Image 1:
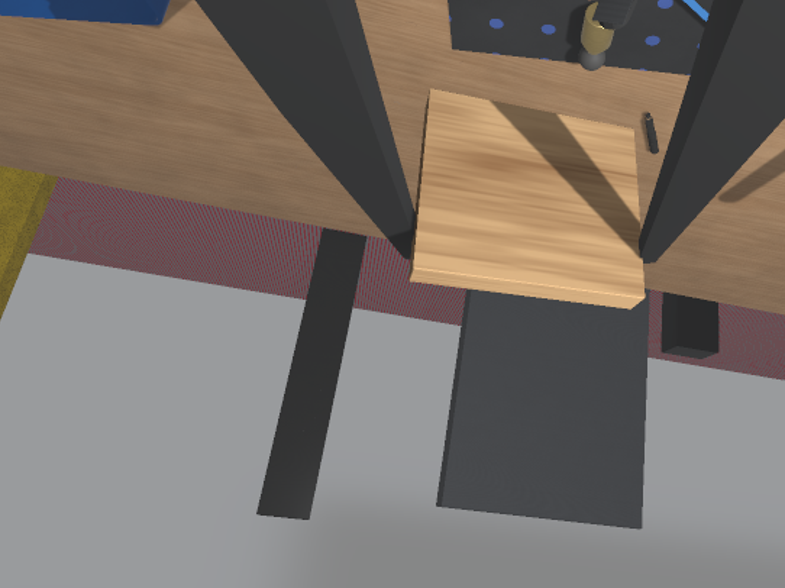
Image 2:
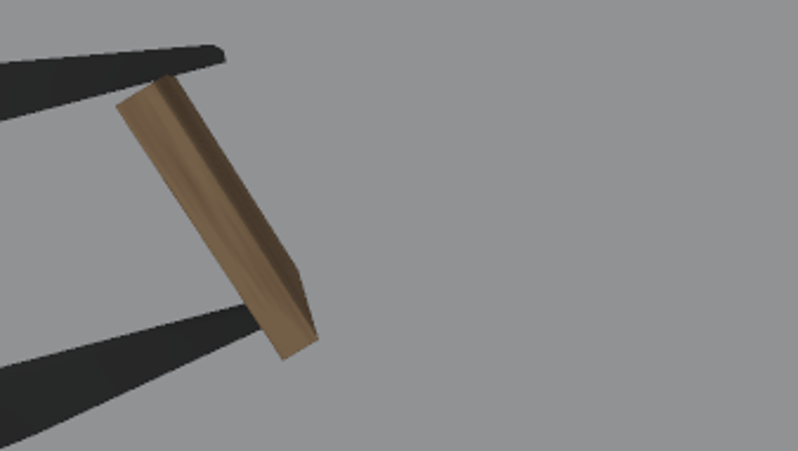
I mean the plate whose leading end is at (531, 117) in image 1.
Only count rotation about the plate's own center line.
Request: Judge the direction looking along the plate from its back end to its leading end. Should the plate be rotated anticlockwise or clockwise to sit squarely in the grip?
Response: anticlockwise

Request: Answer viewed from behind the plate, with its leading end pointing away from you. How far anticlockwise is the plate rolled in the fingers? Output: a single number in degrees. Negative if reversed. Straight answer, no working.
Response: -16.7

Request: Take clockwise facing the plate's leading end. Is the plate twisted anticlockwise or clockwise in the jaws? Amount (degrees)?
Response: anticlockwise, 16.7 degrees

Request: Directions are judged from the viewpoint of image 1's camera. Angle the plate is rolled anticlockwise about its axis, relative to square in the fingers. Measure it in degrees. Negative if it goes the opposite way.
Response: -16.7
